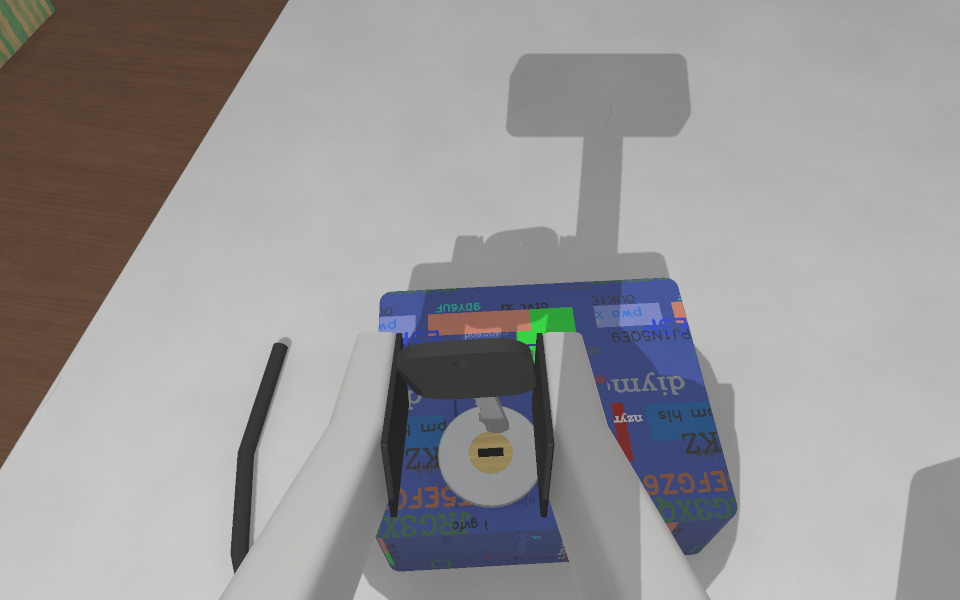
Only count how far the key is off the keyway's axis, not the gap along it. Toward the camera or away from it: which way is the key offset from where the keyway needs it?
Away
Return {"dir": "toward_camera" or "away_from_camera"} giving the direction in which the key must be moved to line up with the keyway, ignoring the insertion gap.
{"dir": "toward_camera"}
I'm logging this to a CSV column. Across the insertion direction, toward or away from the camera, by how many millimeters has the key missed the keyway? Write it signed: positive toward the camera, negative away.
-3.3
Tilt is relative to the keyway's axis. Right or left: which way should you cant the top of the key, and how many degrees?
Right, 8 degrees
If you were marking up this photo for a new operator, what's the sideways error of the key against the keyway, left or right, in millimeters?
Right, 2.0 mm
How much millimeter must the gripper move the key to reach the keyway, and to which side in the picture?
2.0 mm to the left
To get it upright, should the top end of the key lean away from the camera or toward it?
away
